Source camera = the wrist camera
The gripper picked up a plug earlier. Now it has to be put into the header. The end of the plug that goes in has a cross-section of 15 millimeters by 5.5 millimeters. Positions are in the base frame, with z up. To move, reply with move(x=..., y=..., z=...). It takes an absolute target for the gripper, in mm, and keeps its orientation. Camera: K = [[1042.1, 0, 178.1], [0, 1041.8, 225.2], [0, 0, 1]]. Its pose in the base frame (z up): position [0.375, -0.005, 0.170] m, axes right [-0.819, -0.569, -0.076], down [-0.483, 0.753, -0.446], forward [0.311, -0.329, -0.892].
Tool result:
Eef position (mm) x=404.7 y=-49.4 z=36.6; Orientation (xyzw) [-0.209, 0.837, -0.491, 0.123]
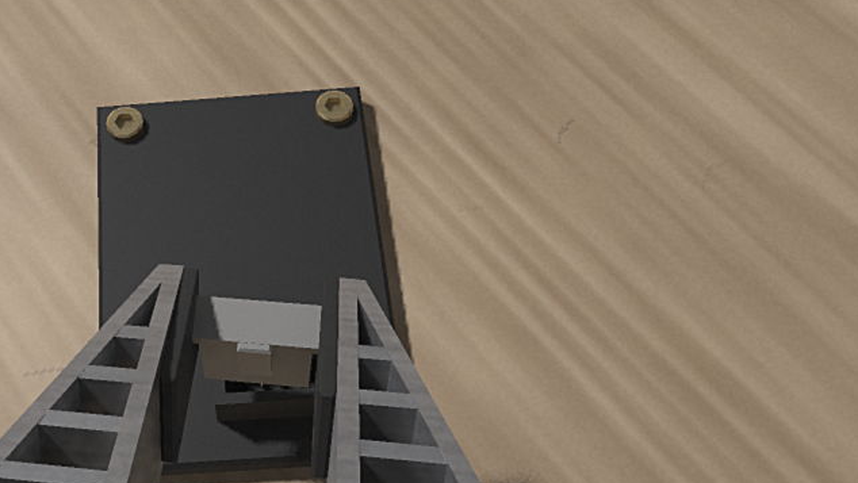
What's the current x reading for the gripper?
404.7 mm
